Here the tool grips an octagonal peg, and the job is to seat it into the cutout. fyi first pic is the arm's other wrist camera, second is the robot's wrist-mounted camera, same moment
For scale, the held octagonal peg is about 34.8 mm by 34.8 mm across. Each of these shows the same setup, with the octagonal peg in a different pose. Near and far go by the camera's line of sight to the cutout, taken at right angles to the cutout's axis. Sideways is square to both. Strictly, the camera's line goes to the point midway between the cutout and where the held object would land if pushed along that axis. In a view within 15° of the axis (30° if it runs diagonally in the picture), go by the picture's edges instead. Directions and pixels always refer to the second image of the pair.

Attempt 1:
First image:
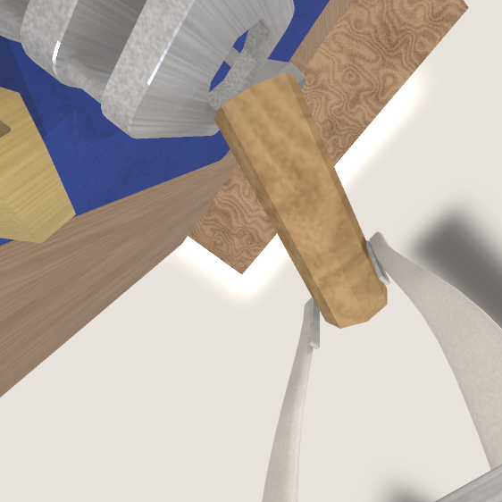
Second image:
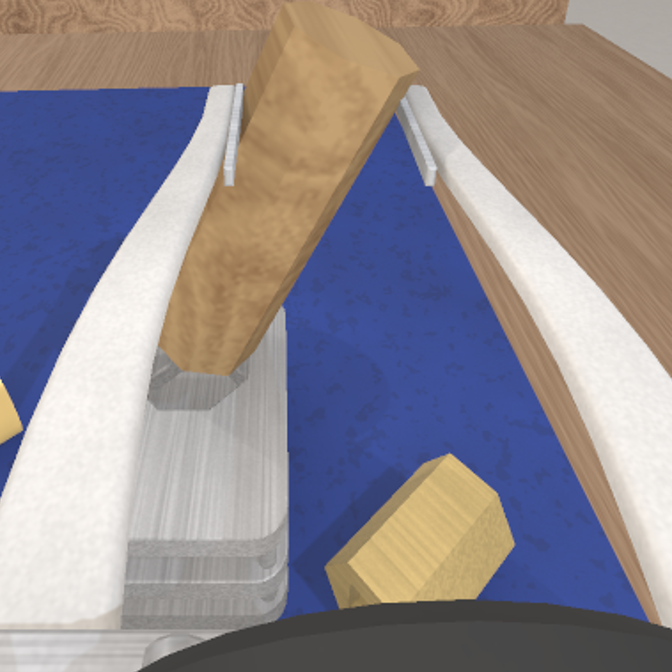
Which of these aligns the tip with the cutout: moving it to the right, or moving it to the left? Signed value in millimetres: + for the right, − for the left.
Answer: -4.2

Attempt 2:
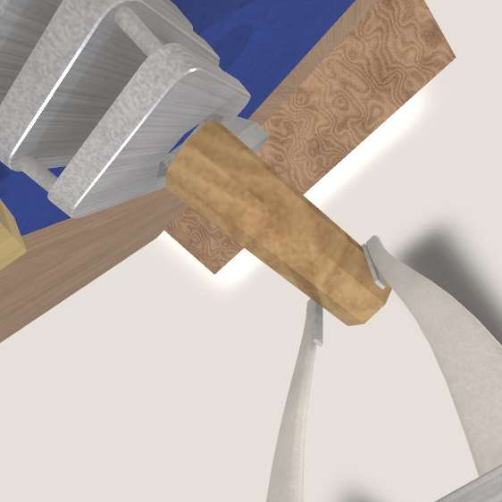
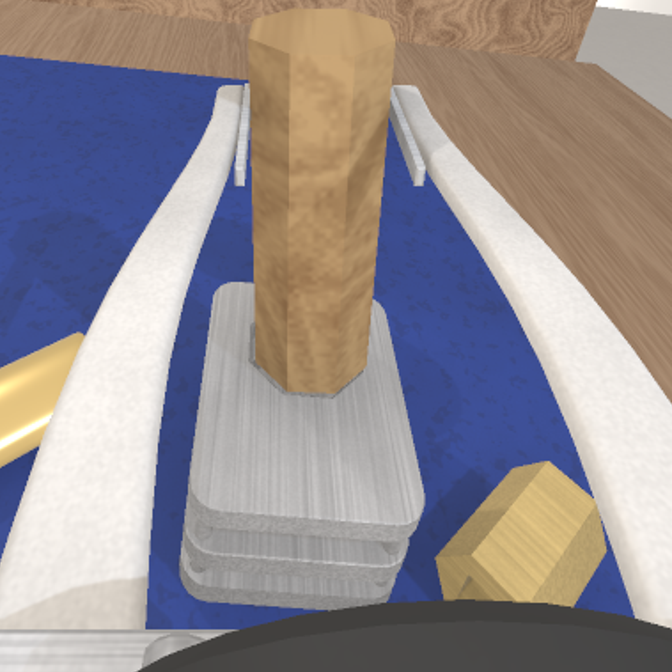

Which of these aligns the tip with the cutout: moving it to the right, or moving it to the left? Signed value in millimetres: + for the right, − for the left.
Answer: -1.7

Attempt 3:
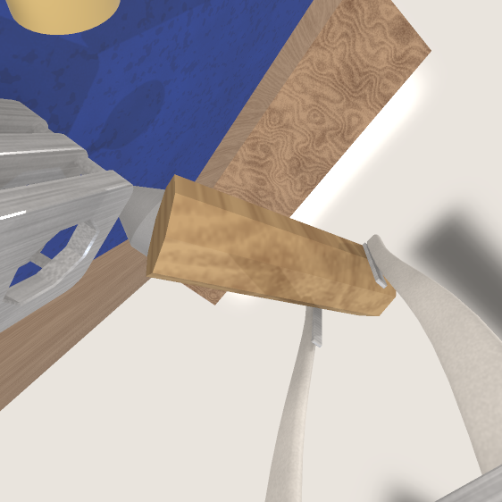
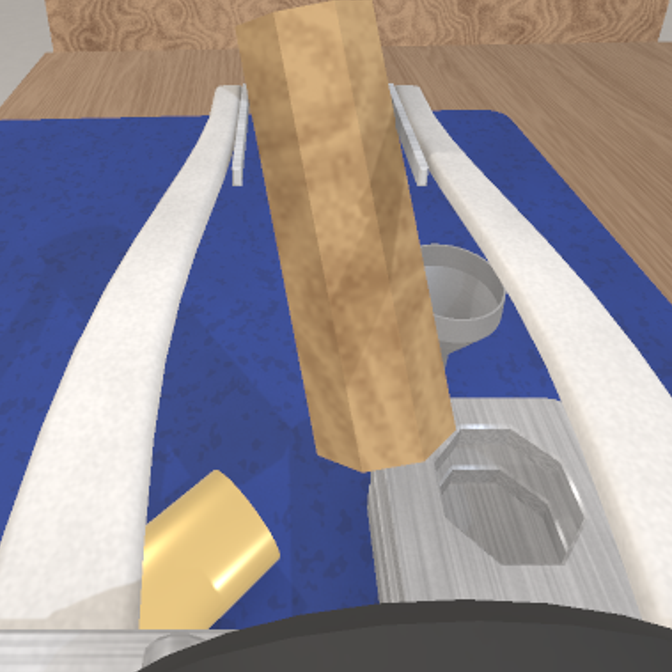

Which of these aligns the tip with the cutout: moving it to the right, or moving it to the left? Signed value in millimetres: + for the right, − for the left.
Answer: +33.0

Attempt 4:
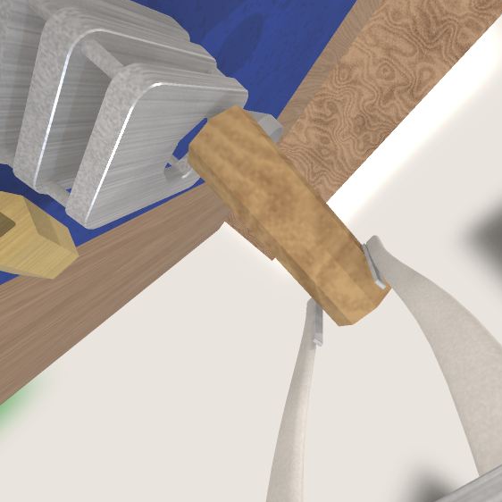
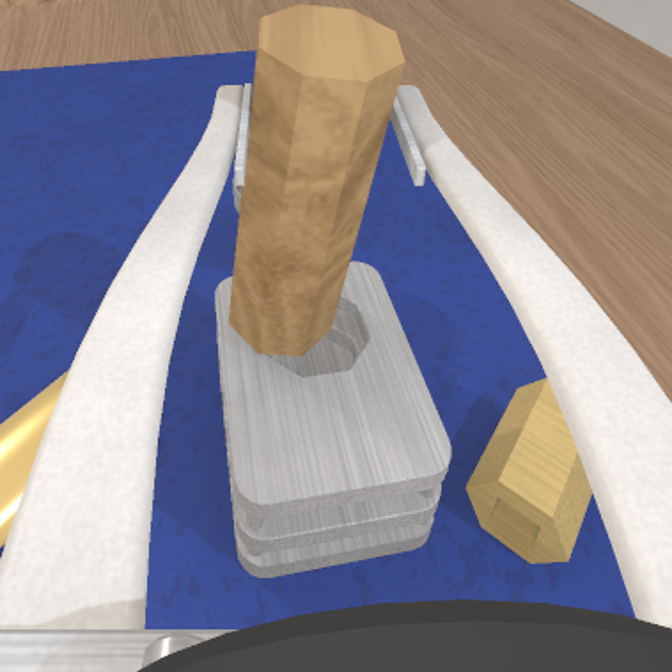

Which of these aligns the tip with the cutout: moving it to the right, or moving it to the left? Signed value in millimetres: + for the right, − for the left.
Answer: +11.7
